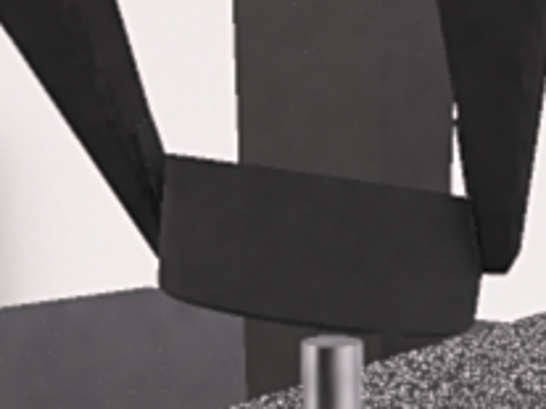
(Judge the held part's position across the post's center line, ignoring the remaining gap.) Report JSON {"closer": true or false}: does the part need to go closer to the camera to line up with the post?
{"closer": false}
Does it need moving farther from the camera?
Yes.
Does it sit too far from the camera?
No.
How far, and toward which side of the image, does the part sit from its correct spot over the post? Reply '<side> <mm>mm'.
left 1.7mm
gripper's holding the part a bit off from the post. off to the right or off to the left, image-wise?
to the left
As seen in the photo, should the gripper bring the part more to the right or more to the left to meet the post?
It should bring it more to the right.
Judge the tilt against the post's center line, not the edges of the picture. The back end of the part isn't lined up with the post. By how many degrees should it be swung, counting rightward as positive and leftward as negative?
-8°
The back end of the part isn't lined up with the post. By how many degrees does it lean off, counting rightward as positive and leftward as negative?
+8°
